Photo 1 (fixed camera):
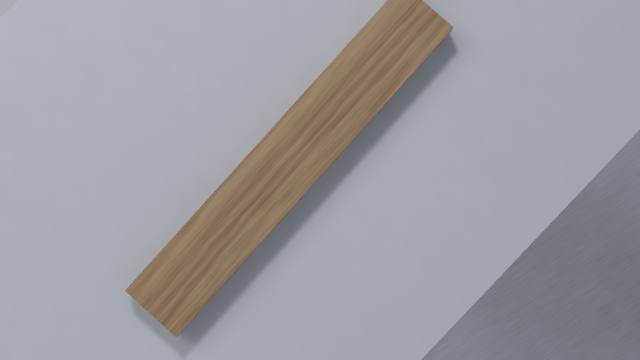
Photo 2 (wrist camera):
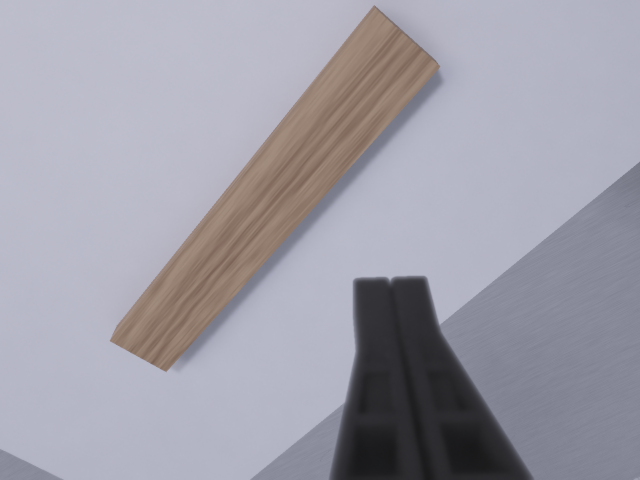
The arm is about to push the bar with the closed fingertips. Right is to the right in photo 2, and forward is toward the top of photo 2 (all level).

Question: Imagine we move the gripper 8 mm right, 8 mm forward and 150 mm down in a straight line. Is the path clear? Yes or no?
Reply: Yes
